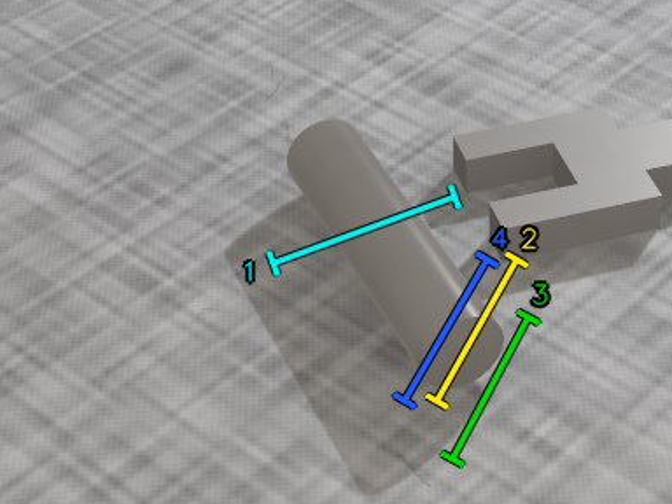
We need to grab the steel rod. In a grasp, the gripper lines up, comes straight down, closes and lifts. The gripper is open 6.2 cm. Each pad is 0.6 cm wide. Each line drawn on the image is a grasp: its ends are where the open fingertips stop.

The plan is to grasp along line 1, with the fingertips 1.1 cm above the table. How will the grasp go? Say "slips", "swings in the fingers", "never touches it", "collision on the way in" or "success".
success
